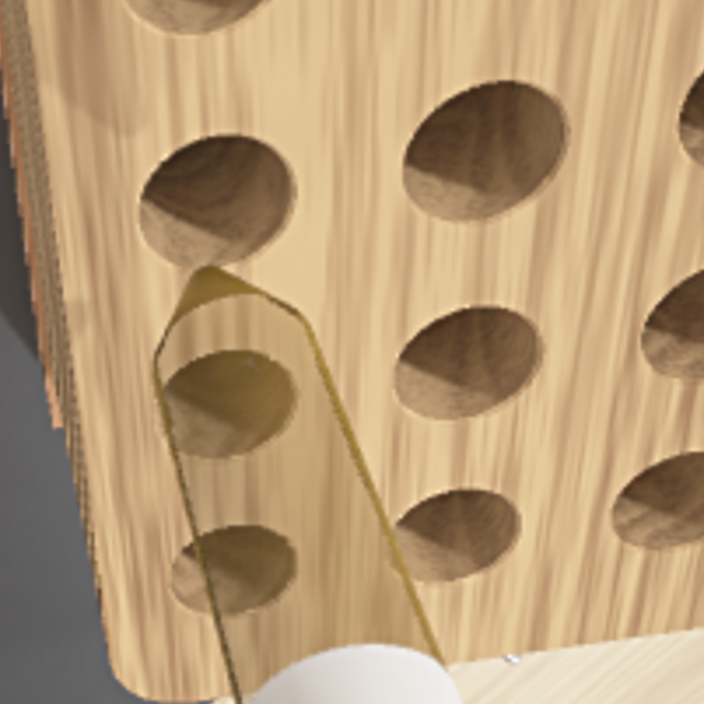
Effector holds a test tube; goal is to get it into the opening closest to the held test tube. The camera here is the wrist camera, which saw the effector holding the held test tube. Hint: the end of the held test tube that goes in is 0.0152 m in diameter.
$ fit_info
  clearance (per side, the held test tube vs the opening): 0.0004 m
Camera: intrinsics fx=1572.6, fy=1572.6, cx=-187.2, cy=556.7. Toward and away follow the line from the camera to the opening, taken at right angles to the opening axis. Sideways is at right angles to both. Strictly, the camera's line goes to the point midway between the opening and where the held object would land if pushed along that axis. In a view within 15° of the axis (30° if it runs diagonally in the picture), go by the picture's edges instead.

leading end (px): [207, 281]
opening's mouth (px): [215, 206]
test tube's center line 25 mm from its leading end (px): [258, 439]
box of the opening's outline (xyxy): [138, 137, 292, 271]
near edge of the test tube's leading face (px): [201, 266]
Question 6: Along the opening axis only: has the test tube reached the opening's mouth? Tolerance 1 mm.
no
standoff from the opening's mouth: 11.7 mm
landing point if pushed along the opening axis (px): [185, 220]
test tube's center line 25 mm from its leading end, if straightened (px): [261, 437]
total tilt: 1°
